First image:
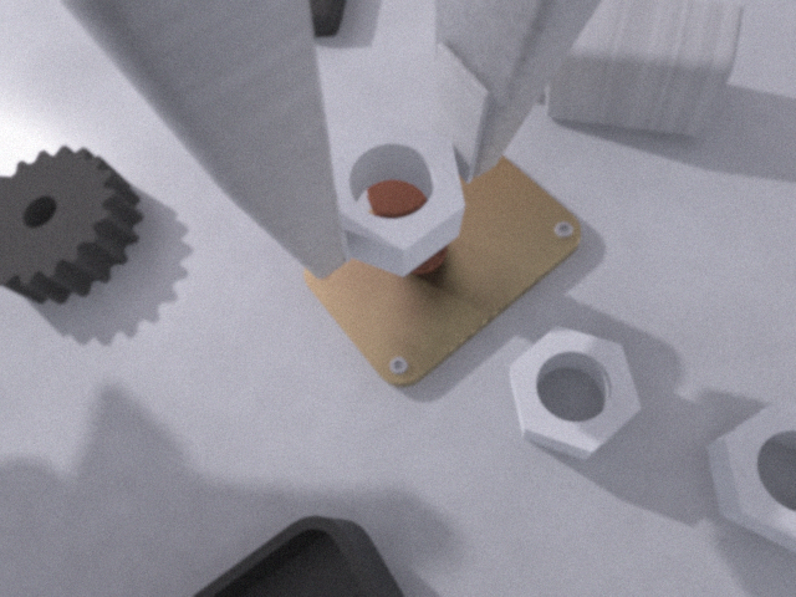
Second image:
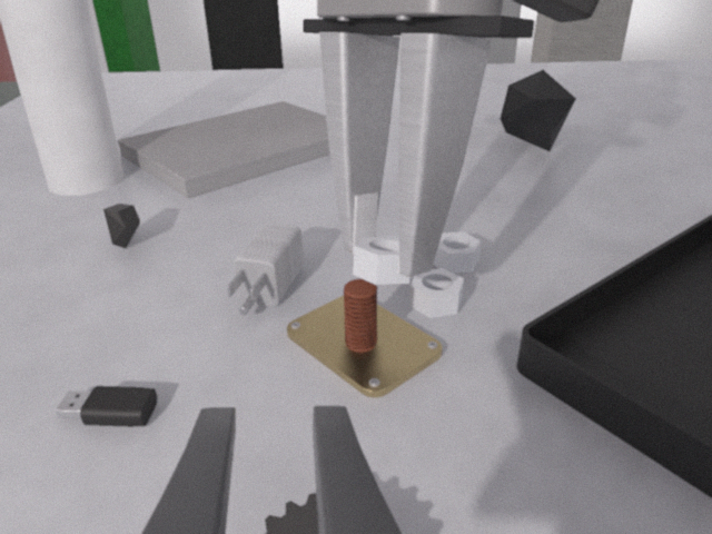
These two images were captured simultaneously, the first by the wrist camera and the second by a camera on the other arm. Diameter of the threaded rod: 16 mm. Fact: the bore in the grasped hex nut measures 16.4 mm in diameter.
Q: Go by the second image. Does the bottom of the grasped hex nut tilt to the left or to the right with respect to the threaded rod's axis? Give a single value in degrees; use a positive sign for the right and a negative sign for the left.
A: -3.3

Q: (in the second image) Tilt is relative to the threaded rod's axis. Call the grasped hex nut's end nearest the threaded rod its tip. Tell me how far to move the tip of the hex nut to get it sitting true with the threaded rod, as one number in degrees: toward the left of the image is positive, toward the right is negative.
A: -3.3°

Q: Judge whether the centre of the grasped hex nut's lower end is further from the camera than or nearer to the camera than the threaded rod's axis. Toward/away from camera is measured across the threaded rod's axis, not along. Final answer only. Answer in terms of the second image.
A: Further

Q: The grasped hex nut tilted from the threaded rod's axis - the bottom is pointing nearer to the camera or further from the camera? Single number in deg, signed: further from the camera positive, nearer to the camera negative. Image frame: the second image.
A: -11.0
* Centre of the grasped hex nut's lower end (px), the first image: [392, 213]
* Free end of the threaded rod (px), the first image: [398, 185]
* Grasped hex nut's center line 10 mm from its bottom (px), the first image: [392, 189]
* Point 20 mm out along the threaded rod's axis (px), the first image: [379, 129]
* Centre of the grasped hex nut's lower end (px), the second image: [385, 273]
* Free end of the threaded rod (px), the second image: [360, 287]
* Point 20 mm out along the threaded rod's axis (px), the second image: [359, 248]
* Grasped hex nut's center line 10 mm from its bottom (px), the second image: [386, 252]
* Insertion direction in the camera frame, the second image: [0.02, 0.86, 0.51]
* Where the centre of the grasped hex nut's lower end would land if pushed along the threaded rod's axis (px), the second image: [385, 285]
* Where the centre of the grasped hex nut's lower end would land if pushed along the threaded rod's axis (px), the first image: [398, 228]
